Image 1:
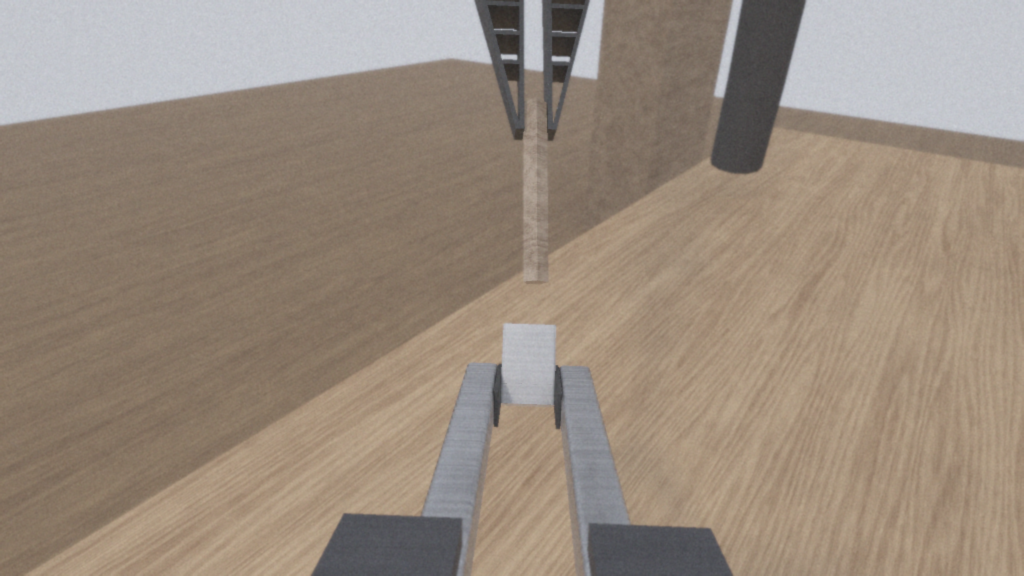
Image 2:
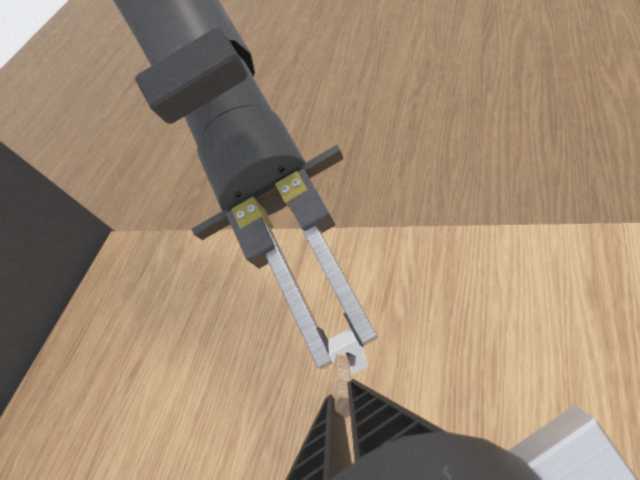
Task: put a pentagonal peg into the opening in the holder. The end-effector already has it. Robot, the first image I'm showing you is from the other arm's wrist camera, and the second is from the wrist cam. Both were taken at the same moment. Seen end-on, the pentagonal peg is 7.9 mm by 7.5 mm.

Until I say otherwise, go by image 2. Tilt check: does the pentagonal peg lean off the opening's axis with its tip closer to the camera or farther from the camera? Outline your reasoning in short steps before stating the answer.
Tip at [341, 360]
50 mm back along its center line: [344, 396]
If it were straight, that would be at [348, 410]
The difference has a component of 13.6 px closer to the camera
At about 2.48 px/mm, that's 13.6 / 2.48 = 5.5 mm
Its back end leans asin(5.5 / 50) = 6° that way, so its tip points farther from the camera
Final answer: farther

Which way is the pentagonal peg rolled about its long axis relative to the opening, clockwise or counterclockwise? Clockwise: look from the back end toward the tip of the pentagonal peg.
counterclockwise

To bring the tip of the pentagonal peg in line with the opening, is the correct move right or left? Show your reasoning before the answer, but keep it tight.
Tip at [341, 360], opening at [348, 360]
Gap along the axis ≈ 13.6 mm
Pushed straight in, it lands at [339, 350]
Its miss has a component of 7.0 px left
Scale that way ≈ 1.85 px/mm
Offset = 7.0 / 1.85 = 3.8 mm
Final answer: right

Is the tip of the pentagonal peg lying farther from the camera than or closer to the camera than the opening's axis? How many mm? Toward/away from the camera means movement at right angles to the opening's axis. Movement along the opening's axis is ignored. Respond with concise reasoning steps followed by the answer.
Image 2: tip at [341, 360], opening at [348, 360]
Image 1: tip at [535, 282], opening at [529, 329]
Let g be the gap along the axis, d the offset away from image 2's camera, and s the offset to the right in image 2
s ≈ -3.8 mm
In image 2 it looks -0.6 mm out along the axis: 0.37 g + 0.93 d + 0.02 s = -0.6
In image 1 it looks 14.7 mm out along the axis: 0.98 g - 0.17 d - 0.06 s = 14.7
Solving: g = 13.7 mm, d = -6.0 mm
Final answer: 6.0 mm closer
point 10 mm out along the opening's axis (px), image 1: [530, 298]
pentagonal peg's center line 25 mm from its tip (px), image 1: [535, 205]
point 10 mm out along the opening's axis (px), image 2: [350, 367]
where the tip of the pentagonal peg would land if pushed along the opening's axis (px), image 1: [534, 324]

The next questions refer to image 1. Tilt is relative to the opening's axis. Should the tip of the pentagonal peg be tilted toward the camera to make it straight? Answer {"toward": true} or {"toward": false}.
{"toward": true}

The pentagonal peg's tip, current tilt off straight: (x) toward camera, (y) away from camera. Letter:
y

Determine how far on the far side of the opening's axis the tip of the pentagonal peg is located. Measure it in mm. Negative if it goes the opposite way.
-7.1

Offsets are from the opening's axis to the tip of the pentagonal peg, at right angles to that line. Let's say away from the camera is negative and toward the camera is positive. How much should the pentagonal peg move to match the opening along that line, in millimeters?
-7.1 mm
